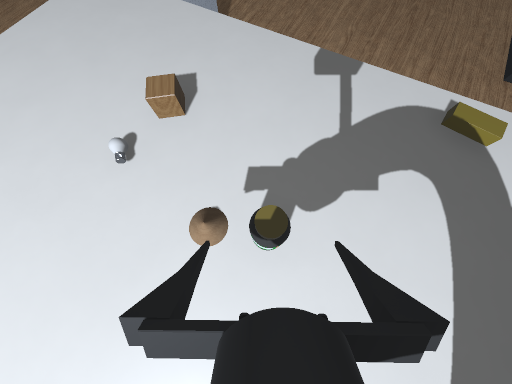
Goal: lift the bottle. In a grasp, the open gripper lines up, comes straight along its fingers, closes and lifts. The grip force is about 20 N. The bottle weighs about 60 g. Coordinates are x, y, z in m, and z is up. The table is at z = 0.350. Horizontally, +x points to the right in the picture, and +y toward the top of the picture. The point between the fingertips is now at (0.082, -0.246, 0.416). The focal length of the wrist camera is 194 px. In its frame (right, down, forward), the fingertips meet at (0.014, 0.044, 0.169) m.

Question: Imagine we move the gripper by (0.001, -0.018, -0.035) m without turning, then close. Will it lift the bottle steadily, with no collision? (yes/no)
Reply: no

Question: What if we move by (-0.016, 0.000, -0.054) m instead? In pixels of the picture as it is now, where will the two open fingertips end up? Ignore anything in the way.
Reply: (207, 246) and (303, 247)

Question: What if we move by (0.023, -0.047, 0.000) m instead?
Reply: (233, 303) and (372, 305)

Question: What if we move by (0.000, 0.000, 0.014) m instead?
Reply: (205, 240) and (341, 241)

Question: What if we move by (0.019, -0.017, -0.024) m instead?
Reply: (233, 262) and (348, 263)
